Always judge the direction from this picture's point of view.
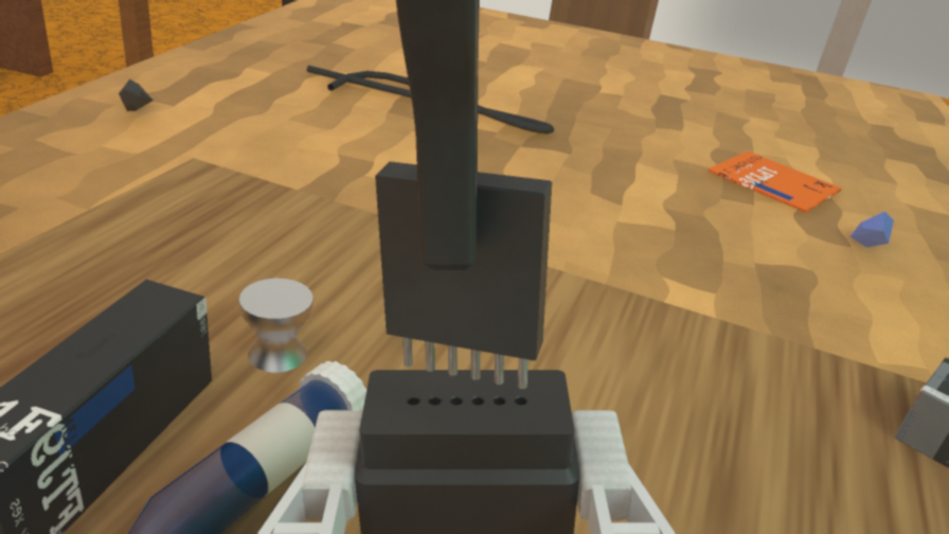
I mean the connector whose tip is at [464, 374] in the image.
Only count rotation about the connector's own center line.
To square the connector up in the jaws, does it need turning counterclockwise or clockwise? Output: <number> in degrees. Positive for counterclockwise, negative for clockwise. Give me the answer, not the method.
16
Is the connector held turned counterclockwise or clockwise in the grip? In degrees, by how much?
clockwise, 16°
